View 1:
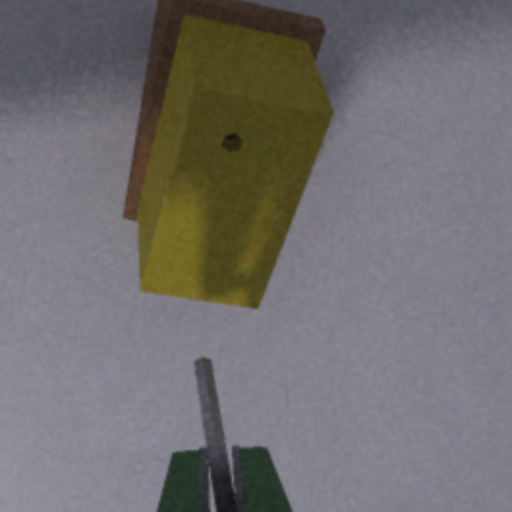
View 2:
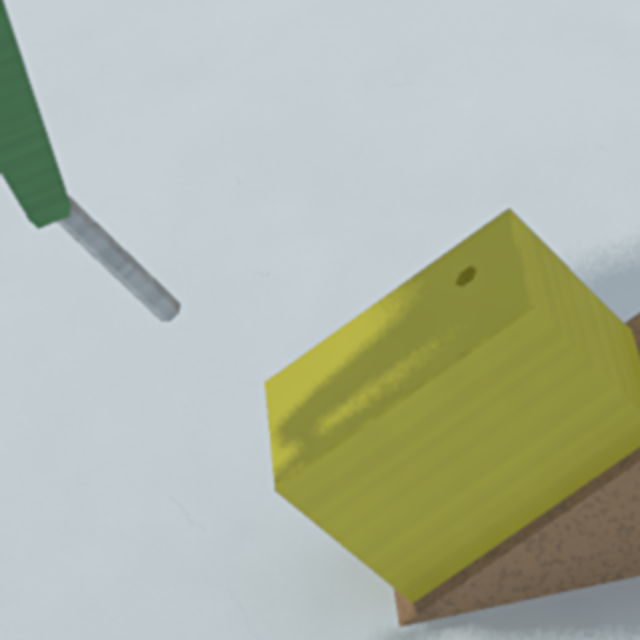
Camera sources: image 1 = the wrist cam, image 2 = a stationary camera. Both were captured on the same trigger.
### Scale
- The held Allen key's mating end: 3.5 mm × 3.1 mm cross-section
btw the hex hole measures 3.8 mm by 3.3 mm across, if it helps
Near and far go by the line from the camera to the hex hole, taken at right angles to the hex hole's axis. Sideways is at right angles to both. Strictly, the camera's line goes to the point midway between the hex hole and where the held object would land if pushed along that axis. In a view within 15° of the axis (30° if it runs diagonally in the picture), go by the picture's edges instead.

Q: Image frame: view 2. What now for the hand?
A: Swing the held Allen key's back end 3° down in the image and 2° away from the camera, pivoting on its tip. Turn it 18° clockwise, as seen from its back end. Shift the held Allen key 29.6 mm up in the image and 10.2 mm towards the camera. Then guide it straight in.
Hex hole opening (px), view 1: x=232, y=142
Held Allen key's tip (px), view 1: x=202, y=363
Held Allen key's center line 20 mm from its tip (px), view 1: x=215, y=442
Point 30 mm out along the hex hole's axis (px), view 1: x=252, y=246
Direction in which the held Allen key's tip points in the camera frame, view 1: [-0.08, -0.66, 0.75]
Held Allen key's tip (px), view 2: x=172, y=313
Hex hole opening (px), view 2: x=466, y=276
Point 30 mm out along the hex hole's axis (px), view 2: x=316, y=131
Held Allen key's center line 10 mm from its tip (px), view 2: x=120, y=264
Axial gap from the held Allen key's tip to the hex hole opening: 21.9 mm
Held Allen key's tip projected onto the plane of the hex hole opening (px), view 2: x=286, y=410
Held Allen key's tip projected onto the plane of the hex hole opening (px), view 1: x=194, y=286
